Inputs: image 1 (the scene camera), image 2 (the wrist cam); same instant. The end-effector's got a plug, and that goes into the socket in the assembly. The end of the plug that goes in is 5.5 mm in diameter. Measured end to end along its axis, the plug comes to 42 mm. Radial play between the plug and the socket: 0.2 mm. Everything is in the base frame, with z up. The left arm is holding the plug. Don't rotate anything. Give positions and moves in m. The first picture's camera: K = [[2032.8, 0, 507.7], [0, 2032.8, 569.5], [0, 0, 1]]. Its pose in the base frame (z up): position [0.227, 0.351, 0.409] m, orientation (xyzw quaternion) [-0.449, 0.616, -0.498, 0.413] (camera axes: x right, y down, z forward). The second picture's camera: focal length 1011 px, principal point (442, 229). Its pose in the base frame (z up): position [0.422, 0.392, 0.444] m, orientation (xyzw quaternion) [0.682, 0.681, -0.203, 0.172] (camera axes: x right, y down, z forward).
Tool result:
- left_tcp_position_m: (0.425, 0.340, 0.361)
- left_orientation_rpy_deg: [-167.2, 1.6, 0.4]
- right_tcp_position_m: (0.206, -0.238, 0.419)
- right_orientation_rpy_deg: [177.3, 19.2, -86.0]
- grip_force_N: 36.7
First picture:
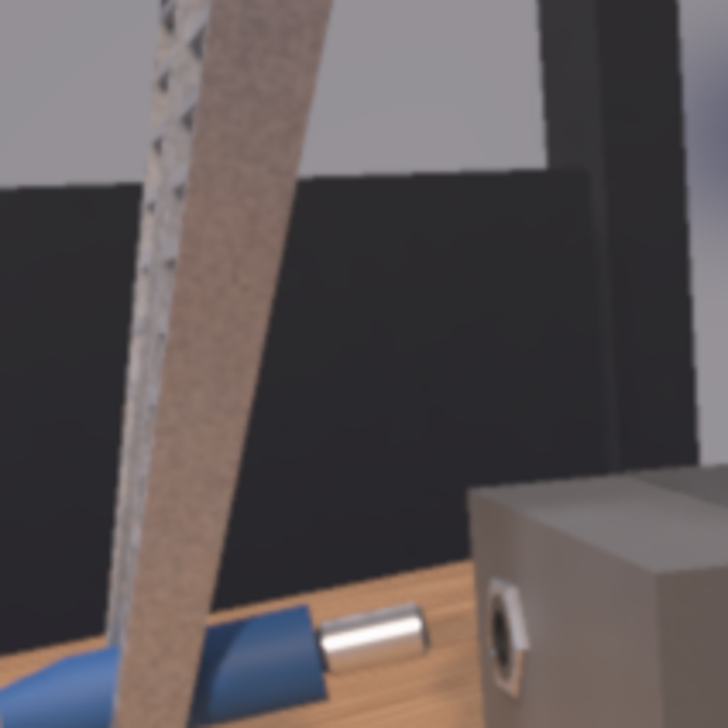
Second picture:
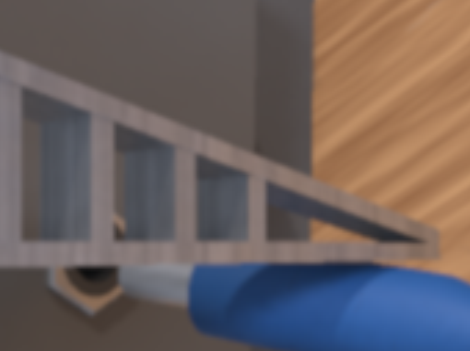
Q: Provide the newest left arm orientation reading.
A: [-167.2, 1.6, 0.4]

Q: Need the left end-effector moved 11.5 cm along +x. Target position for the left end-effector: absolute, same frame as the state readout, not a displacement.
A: (0.540, 0.340, 0.361)
